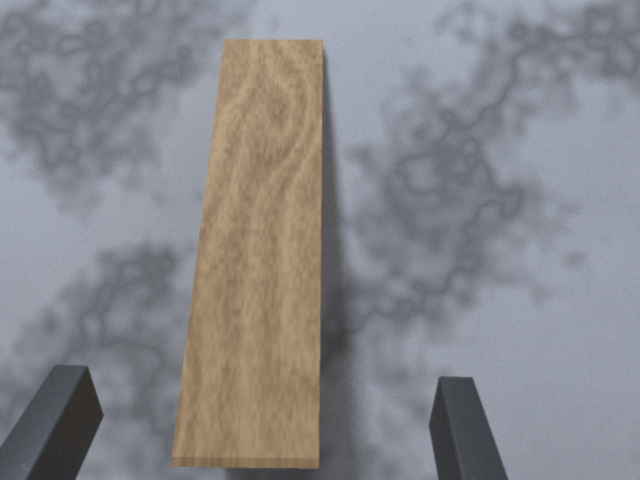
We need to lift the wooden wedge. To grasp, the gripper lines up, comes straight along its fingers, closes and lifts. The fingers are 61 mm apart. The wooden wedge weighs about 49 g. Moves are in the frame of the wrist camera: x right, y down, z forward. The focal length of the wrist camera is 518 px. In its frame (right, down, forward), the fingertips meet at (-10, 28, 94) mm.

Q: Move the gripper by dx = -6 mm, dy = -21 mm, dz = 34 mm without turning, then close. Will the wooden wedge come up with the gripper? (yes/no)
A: yes

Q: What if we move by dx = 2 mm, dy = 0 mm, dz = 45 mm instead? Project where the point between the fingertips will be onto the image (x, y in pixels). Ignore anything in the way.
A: (291, 346)

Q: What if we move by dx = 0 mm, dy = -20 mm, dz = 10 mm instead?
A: (270, 282)

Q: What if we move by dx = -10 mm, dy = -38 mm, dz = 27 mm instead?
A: (232, 198)

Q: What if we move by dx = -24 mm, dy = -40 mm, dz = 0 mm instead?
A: (130, 173)

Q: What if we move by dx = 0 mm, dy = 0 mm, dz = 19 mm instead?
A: (273, 370)
